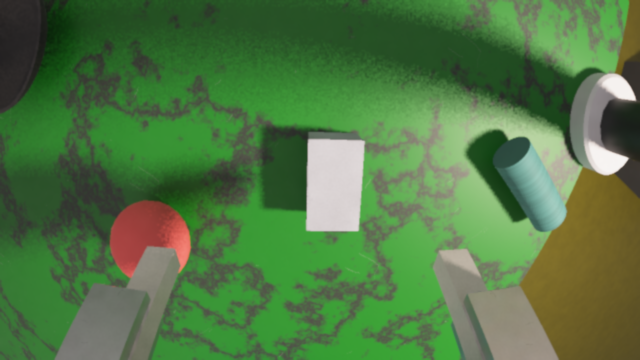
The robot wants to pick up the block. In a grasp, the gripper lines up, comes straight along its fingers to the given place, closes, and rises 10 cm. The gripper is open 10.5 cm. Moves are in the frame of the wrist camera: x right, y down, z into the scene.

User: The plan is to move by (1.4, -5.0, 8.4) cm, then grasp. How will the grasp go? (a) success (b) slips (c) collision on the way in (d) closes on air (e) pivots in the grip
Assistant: a
